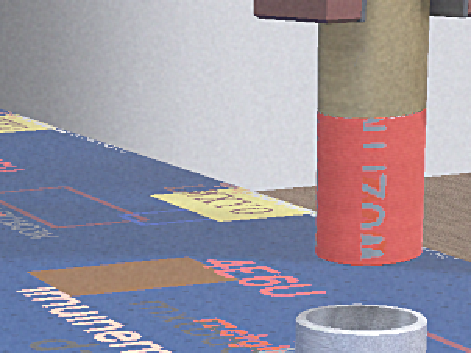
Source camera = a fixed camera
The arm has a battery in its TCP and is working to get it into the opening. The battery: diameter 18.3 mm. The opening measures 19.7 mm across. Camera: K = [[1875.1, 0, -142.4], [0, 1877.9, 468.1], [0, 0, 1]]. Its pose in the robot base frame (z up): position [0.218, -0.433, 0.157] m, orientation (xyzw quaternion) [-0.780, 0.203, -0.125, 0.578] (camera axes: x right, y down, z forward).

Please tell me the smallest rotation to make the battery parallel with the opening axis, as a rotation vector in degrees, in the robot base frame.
[-2, 3, 0]

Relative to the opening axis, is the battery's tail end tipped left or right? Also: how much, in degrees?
1° left

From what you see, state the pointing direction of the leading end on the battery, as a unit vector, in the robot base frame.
[0.06, 0.03, -1.00]

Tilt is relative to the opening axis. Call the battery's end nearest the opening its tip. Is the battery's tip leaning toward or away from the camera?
It's leaning away from the camera.

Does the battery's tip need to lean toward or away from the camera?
It needs to lean toward the camera.

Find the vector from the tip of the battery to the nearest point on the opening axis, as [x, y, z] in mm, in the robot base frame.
[-0.2, 0.8, 0.0]

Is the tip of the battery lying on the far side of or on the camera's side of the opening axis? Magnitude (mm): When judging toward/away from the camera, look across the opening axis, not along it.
0 mm

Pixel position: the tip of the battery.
[368, 253]

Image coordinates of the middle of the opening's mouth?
[361, 317]

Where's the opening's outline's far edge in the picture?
[361, 305]

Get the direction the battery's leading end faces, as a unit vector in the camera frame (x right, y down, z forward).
[0.07, 0.93, 0.35]

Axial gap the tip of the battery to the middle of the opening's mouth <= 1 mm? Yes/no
No

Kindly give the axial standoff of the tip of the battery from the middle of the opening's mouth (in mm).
12

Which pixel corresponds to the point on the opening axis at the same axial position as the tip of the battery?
[364, 253]

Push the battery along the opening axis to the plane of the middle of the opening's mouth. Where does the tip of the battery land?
[365, 318]

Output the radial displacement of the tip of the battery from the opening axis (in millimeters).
1
